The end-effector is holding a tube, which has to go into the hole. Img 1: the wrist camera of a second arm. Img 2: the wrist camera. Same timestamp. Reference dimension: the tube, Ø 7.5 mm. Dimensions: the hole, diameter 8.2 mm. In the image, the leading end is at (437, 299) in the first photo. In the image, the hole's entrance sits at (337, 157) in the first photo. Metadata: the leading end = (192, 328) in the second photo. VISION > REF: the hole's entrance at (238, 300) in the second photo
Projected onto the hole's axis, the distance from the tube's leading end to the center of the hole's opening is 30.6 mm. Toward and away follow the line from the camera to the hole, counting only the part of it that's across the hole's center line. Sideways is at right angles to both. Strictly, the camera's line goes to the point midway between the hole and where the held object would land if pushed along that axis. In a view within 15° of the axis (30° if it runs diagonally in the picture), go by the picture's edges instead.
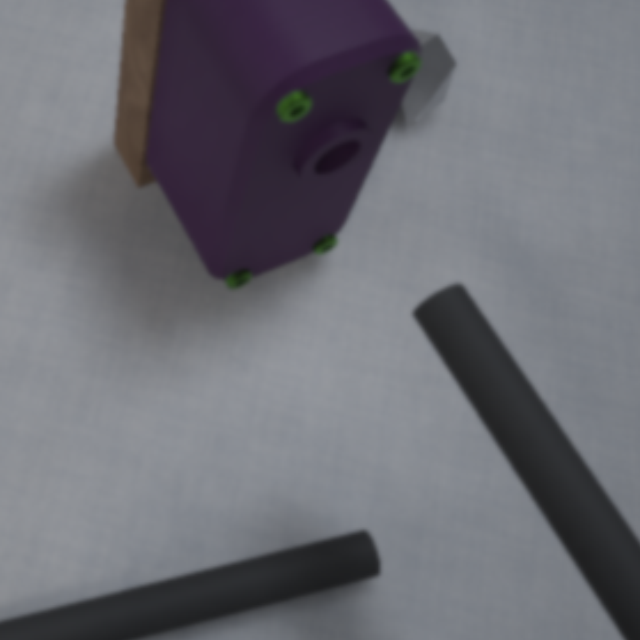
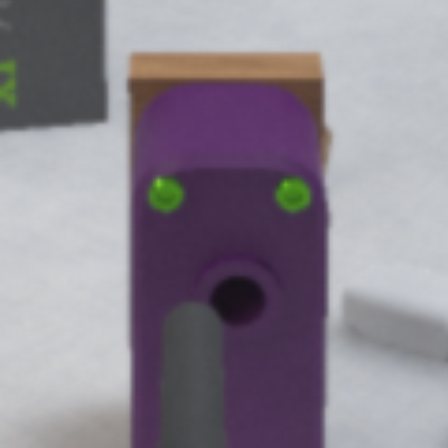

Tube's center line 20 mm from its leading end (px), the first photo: (529, 436)
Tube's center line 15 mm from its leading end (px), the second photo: (192, 392)
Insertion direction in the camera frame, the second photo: [0.00, -0.26, 0.96]
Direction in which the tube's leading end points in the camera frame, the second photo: [0.00, -0.26, 0.96]
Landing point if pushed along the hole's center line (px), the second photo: (192, 221)
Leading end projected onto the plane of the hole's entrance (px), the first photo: (318, 121)
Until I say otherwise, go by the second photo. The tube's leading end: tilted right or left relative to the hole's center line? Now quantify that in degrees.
0.0 degrees
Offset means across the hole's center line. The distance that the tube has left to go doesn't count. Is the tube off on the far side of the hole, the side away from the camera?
No
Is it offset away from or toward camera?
Toward
